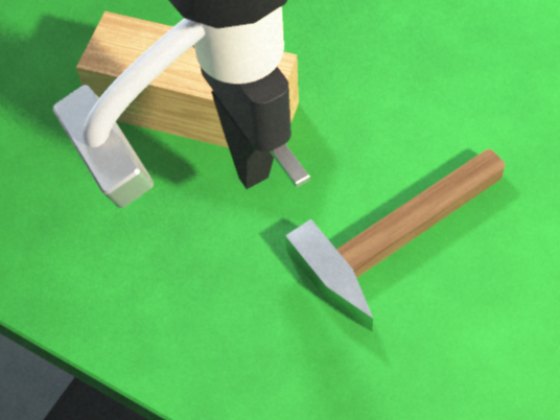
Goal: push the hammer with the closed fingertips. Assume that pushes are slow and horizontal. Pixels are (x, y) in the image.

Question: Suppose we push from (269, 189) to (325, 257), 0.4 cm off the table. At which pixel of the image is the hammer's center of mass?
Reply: (337, 264)

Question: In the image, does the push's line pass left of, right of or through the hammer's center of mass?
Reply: Through it

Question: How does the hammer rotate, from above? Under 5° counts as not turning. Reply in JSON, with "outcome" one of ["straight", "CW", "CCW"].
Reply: {"outcome": "straight"}
